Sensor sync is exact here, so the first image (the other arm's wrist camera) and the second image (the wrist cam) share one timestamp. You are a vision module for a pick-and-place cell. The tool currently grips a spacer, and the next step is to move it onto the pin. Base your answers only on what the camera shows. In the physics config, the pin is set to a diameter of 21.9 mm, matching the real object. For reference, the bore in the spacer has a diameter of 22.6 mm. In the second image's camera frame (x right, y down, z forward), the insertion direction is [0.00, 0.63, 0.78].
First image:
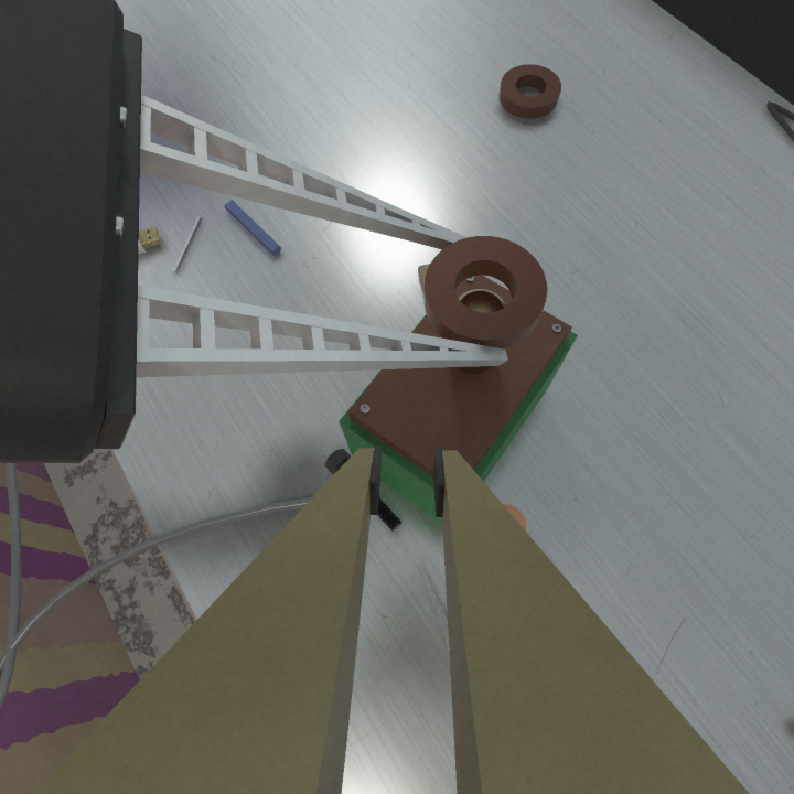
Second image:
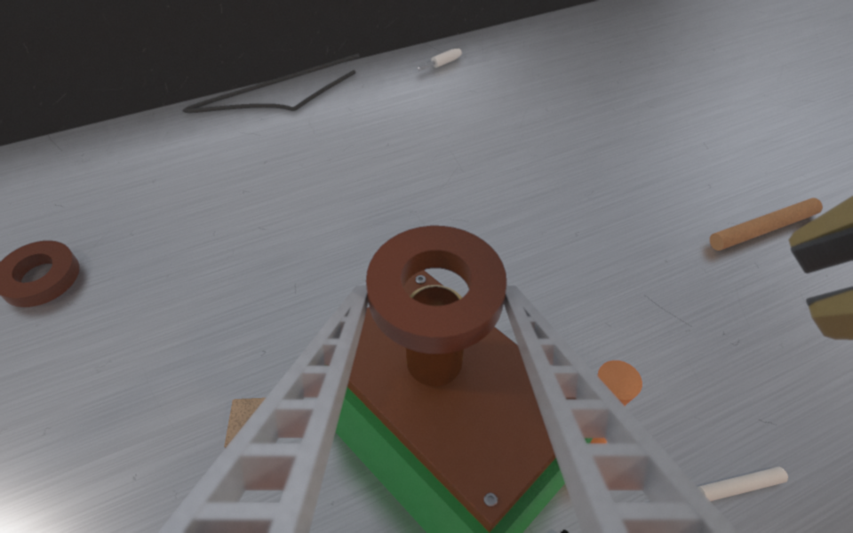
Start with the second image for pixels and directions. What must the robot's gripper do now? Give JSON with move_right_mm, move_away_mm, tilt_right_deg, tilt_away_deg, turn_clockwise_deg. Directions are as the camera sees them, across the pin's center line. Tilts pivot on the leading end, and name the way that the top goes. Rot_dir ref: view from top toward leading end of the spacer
{"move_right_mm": 0.0, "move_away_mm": 0.2, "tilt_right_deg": 0, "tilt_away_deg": 0, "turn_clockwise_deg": 0}
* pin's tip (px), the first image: (481, 310)
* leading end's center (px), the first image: (482, 300)
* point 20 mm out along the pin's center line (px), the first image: (487, 281)
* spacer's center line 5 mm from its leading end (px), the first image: (483, 293)
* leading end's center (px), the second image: (435, 295)
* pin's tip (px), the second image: (435, 307)
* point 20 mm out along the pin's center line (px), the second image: (436, 270)
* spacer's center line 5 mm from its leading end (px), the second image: (436, 286)
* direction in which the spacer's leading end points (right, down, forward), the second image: [0.00, 0.63, 0.78]
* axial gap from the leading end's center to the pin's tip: 7 mm
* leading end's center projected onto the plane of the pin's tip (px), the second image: (435, 307)
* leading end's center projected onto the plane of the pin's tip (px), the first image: (480, 310)
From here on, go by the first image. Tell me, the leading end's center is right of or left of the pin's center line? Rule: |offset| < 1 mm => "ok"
ok
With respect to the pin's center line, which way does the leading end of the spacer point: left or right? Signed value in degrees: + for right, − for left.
0
